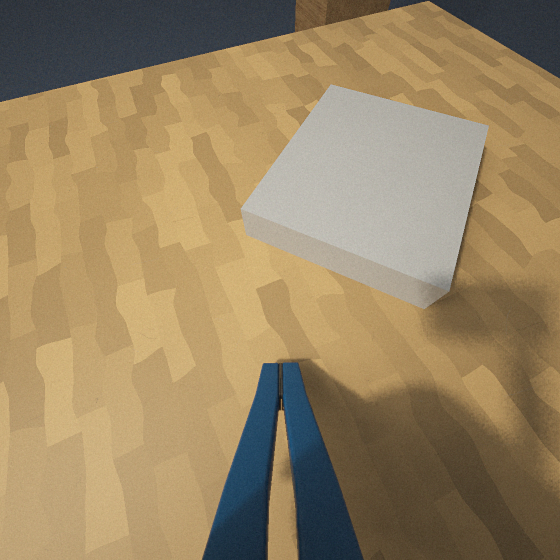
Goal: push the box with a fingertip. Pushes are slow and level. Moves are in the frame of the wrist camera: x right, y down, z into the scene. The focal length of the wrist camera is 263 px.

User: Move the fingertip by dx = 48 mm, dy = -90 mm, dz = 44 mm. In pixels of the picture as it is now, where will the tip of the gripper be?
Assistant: (351, 214)

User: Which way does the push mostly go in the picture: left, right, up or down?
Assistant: up

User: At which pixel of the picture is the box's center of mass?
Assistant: (370, 179)

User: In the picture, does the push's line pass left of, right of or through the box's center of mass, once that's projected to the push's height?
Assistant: Through it

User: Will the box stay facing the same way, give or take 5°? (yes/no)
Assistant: yes
